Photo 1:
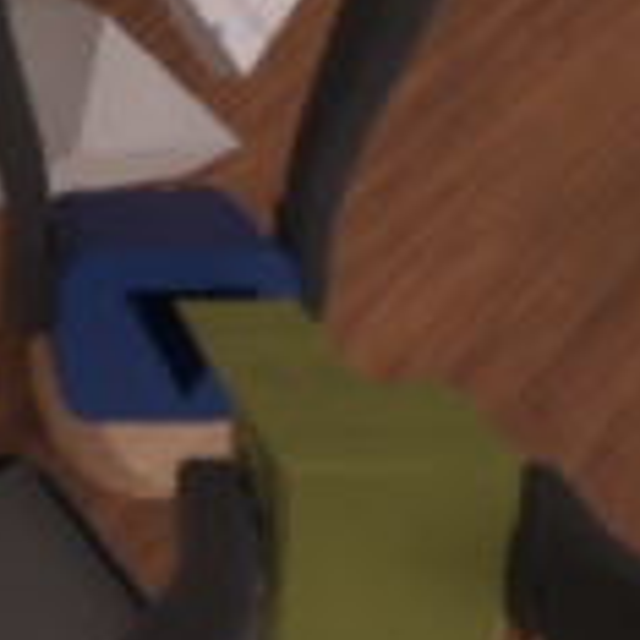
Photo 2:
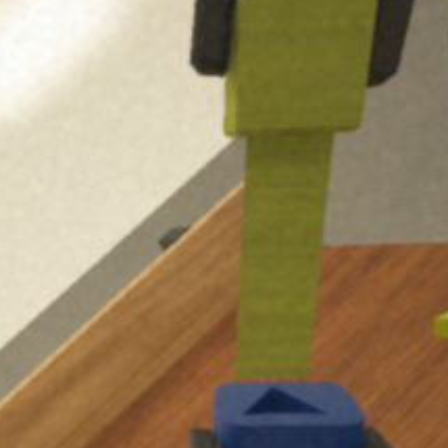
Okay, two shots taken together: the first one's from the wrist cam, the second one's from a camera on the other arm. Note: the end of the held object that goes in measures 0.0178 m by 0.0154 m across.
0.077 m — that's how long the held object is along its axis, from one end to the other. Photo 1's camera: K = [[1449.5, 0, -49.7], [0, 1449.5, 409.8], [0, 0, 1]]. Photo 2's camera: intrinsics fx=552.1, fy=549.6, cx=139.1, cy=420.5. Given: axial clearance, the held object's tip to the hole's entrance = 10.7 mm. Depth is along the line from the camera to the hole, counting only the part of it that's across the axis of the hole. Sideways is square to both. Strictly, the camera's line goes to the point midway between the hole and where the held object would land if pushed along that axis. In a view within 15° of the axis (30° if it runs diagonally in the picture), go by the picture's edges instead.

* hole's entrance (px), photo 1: (189, 327)
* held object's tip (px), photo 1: (233, 333)
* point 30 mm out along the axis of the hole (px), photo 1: (227, 396)
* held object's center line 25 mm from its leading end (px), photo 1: (271, 392)
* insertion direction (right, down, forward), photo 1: [-0.02, -0.37, 0.93]
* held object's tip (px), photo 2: (267, 370)
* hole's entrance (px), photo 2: (280, 404)
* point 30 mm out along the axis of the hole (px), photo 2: (290, 292)
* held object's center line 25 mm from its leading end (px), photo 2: (274, 270)
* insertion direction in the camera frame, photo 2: [0.03, 0.90, 0.43]
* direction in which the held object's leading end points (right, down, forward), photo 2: [0.03, 0.90, 0.44]
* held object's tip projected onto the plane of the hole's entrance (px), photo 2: (264, 408)
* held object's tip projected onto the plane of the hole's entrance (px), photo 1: (219, 311)
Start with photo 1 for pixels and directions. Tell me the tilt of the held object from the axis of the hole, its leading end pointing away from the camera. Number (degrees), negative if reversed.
0
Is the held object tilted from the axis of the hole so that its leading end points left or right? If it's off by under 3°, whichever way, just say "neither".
neither
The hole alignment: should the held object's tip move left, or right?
left
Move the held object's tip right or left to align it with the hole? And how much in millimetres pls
5.2 mm left
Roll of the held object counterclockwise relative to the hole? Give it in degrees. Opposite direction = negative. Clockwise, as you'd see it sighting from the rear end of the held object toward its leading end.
0
